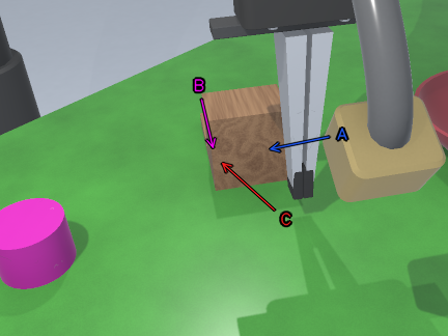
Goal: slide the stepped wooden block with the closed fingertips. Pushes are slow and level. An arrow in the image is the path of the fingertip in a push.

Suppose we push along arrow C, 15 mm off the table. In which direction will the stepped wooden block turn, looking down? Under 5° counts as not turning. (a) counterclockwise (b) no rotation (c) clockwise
c
